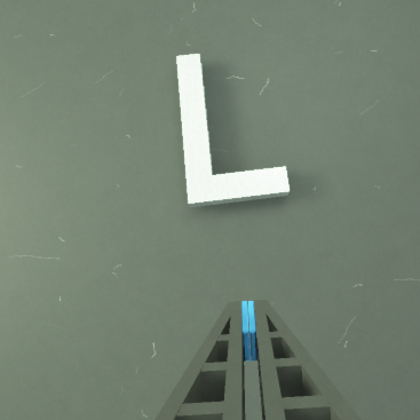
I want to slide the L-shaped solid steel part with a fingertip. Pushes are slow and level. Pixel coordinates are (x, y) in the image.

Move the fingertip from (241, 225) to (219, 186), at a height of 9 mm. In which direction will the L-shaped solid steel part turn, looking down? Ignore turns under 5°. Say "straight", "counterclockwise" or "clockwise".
straight
